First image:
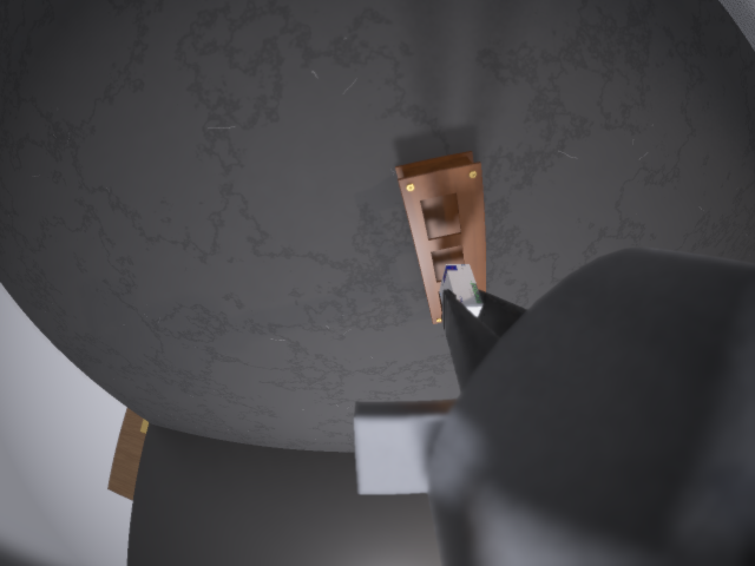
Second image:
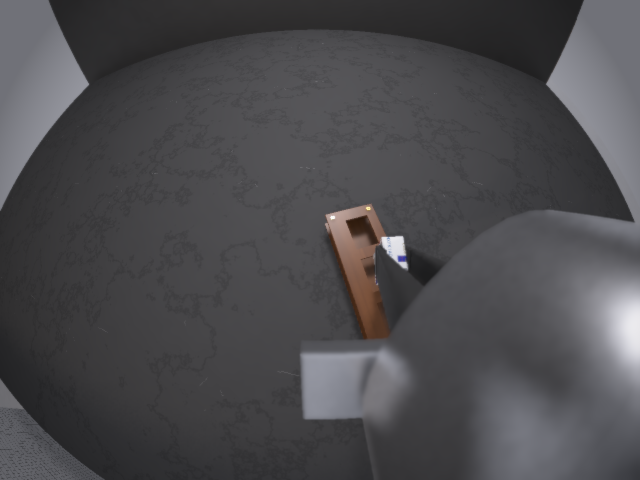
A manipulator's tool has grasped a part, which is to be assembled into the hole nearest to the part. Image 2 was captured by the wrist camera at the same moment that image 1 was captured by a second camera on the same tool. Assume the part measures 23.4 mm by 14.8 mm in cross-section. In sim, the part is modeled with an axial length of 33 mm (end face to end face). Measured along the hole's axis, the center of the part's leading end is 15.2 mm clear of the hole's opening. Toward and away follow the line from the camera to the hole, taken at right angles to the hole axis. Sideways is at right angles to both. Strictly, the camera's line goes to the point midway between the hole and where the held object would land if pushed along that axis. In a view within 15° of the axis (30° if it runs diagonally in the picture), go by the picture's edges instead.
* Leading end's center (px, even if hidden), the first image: [453, 276]
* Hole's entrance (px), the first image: [448, 264]
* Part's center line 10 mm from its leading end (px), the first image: [456, 288]
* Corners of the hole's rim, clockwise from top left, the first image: [430, 251], [462, 245], [465, 276], [436, 282]
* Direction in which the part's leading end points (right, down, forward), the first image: [-0.03, -0.72, 0.69]
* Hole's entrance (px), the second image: [378, 271]
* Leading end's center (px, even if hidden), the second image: [384, 270]
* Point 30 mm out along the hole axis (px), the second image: [386, 257]
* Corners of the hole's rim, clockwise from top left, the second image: [360, 259], [383, 252], [396, 284], [372, 292]
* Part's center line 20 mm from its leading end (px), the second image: [390, 260]
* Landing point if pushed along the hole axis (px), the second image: [379, 276]
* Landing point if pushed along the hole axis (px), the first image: [448, 260]

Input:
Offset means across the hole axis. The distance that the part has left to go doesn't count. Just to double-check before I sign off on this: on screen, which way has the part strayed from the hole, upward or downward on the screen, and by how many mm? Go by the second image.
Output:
Downward, 4.0 mm

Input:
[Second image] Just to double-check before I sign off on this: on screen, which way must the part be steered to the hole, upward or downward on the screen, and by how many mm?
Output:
Upward, 4.0 mm

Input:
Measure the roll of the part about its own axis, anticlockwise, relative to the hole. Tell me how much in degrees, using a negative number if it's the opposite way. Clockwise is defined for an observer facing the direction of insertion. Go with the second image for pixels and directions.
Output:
-16

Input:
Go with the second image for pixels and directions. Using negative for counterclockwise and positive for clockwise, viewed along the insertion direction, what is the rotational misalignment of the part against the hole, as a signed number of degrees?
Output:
+16°

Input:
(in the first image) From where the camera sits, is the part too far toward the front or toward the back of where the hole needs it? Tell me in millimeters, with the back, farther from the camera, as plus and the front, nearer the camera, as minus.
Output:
-4.1 mm

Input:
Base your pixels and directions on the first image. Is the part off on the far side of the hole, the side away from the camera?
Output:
No
